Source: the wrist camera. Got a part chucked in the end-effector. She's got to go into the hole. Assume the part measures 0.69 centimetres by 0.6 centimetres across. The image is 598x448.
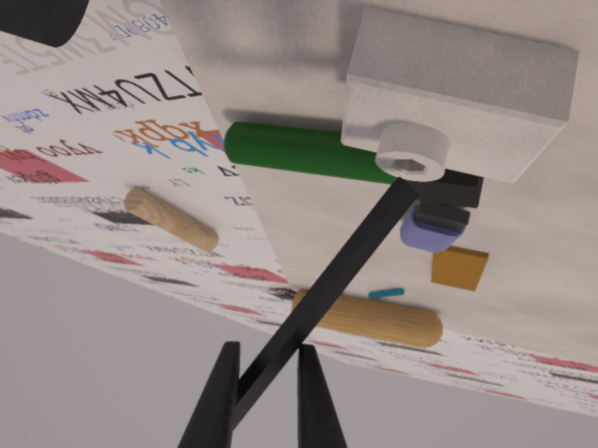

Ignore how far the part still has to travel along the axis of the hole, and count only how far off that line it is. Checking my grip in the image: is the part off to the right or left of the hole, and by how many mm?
Right, 1 mm
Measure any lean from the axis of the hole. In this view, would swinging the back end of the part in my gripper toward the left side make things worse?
Yes
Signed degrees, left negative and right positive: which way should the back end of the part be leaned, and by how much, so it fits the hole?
+25.2°
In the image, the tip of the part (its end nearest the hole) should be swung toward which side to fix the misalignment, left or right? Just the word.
left
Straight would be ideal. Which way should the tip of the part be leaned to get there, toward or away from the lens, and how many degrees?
Away from the lens, 16.1°
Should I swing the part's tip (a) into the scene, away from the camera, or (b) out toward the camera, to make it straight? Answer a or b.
a
